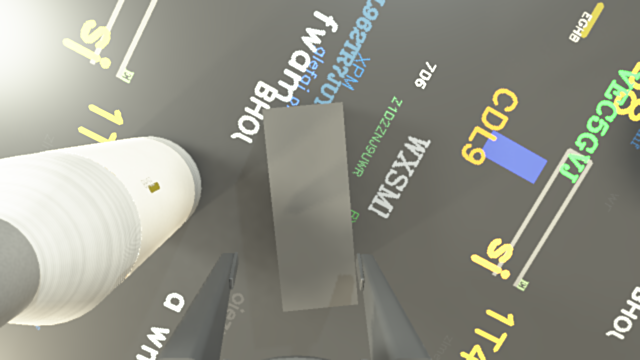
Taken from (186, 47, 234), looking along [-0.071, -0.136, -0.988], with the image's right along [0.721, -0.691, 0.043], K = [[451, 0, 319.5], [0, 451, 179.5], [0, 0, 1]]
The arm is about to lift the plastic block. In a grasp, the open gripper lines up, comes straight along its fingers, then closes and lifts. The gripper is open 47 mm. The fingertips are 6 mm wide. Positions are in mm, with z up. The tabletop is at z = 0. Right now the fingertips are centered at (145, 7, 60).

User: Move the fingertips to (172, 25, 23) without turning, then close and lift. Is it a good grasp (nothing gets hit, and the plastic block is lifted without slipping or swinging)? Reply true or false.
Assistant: true

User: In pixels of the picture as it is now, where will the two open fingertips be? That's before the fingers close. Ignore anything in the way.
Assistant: (261, 165) and (361, 167)

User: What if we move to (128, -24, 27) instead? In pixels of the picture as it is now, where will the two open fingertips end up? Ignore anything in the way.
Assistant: (268, 301) and (365, 302)

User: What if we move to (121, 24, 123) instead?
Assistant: (89, 350) and (272, 350)

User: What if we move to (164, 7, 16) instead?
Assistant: (278, 201) and (373, 203)

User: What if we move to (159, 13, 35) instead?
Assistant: (258, 209) and (362, 210)
